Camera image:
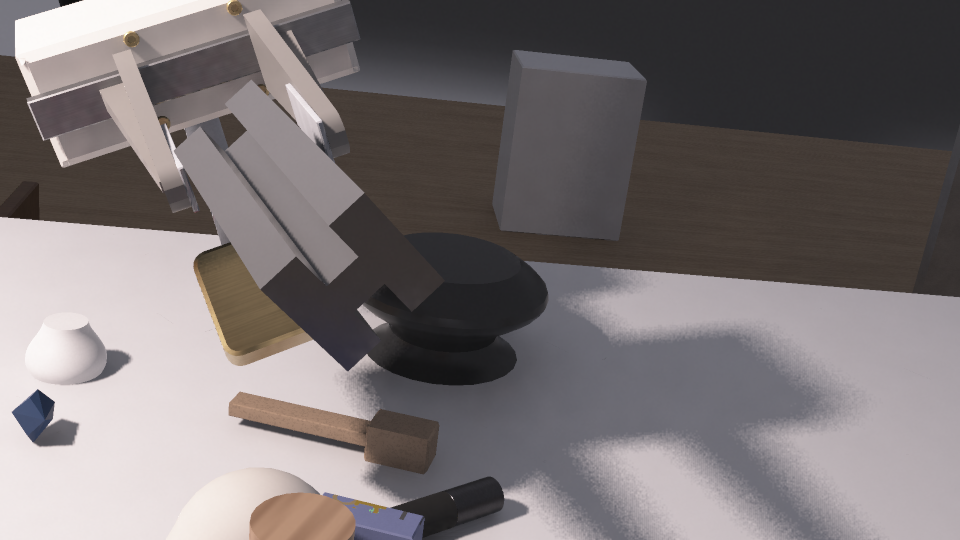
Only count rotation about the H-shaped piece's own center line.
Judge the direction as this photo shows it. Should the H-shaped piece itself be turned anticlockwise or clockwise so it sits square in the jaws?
Clockwise

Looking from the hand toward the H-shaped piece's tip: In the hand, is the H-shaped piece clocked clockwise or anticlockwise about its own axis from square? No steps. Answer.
Clockwise

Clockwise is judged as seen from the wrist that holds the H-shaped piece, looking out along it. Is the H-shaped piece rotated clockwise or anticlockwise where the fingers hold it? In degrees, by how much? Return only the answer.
Clockwise, 24°

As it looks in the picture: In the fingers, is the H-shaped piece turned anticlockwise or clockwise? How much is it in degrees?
Anticlockwise, 24°

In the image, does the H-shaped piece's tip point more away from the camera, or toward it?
Toward
